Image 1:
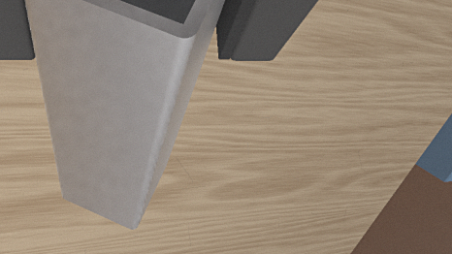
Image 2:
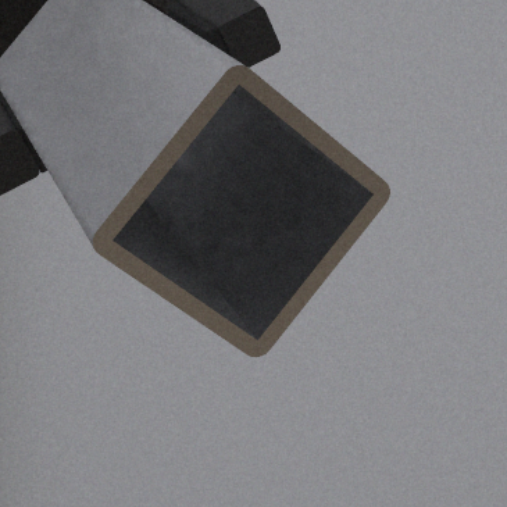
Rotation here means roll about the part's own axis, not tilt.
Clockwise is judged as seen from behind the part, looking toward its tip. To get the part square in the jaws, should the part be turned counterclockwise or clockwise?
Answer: Counterclockwise
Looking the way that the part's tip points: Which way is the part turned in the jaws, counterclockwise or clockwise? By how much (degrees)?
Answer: 25° clockwise
